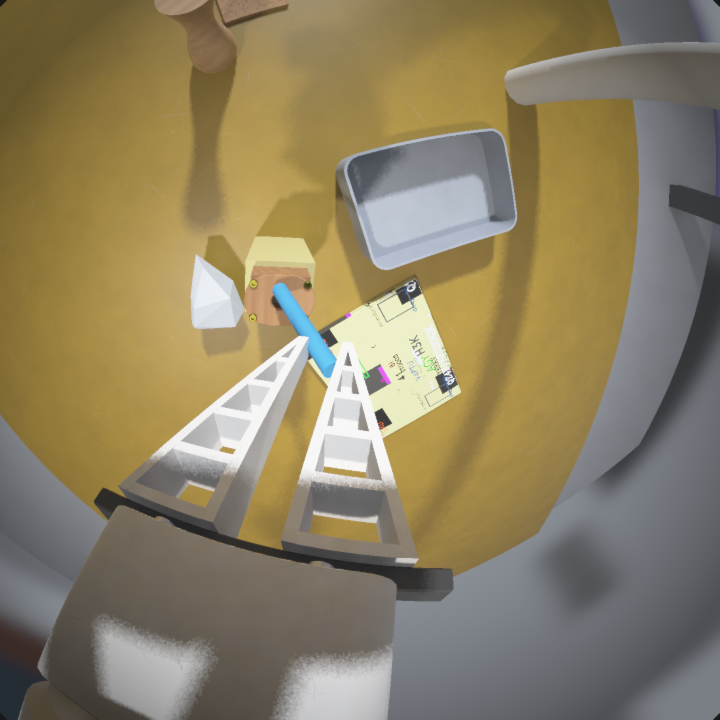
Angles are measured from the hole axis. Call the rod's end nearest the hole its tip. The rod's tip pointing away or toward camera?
toward
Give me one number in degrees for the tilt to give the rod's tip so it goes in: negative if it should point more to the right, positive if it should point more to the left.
-17°
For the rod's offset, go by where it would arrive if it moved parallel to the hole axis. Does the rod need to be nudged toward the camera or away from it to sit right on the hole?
Away from it
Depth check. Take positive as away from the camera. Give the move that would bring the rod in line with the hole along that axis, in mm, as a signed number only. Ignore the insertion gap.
+8.7
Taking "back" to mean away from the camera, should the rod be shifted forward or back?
back
